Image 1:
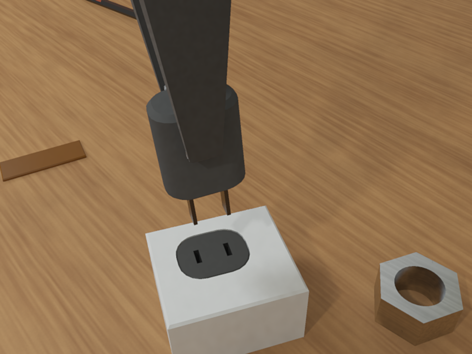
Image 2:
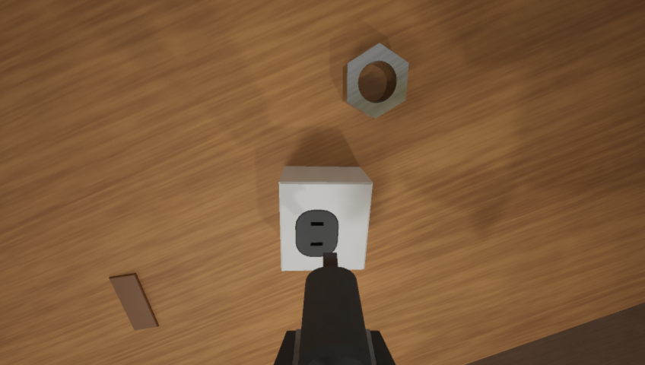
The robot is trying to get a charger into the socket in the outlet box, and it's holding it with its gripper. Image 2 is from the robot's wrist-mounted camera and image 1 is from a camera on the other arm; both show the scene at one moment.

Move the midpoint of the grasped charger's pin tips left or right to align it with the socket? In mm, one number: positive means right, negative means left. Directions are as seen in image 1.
0
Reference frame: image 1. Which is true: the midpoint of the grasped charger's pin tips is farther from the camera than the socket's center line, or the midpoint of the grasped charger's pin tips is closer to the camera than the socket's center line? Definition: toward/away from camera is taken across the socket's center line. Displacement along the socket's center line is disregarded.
Closer
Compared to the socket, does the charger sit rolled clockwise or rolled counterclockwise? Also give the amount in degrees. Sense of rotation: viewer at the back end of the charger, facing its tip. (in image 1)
1.7° counterclockwise
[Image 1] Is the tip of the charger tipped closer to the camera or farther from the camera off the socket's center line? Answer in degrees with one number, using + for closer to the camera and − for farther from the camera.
3.2
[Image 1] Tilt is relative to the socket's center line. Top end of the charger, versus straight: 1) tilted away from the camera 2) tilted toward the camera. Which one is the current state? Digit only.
1
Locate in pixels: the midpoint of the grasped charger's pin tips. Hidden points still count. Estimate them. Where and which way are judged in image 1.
(210, 215)
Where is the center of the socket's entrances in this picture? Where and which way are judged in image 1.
(212, 252)
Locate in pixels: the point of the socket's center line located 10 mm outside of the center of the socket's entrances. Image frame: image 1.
(211, 236)
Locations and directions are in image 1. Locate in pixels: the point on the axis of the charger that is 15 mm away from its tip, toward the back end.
(205, 184)
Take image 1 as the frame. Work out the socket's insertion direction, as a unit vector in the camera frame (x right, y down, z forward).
[0.03, 0.75, 0.66]
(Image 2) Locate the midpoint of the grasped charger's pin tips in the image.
(329, 264)
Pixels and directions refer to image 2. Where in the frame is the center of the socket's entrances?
(317, 234)
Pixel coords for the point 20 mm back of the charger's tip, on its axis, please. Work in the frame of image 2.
(331, 299)
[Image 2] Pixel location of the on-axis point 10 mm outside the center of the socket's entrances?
(317, 244)
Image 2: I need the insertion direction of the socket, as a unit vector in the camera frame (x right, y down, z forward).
[-0.07, -0.31, 0.95]
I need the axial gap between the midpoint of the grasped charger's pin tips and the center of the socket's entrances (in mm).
26
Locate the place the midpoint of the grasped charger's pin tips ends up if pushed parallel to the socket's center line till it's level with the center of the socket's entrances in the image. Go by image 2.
(325, 235)
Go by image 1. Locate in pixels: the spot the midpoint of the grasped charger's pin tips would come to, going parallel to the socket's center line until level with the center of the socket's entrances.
(214, 261)
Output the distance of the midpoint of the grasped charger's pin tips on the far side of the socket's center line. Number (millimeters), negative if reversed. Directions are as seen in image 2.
1
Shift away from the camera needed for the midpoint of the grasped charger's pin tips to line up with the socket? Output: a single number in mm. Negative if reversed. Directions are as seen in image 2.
-1
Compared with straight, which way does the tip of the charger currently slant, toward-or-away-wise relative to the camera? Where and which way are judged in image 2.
Toward the camera
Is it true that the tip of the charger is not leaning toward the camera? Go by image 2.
No
